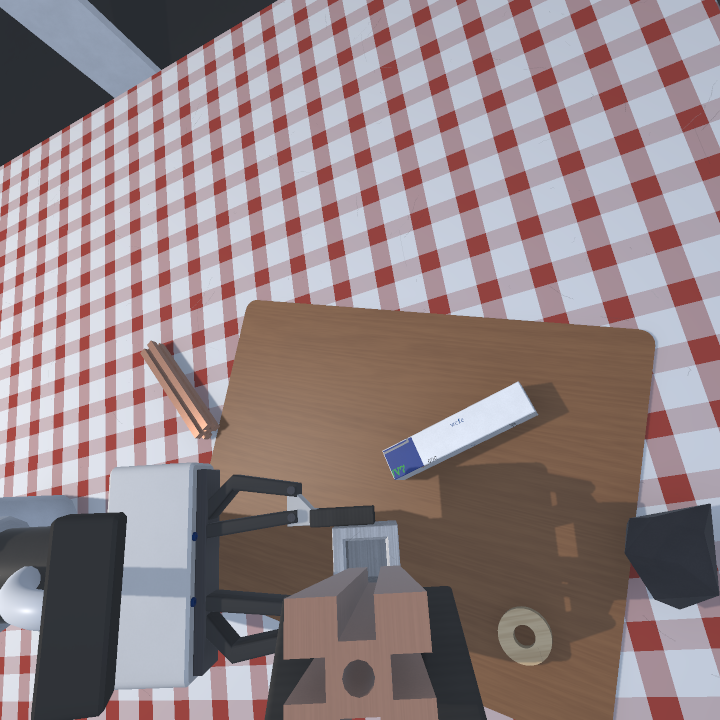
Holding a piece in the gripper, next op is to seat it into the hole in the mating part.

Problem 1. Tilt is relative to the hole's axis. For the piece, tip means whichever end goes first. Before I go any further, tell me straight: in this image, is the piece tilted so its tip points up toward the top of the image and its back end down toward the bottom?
No

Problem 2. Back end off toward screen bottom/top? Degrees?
Toward screen top, 7°

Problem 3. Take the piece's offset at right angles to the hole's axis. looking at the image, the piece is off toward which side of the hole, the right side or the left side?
the right side

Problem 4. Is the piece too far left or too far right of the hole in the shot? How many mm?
Right, 6 mm
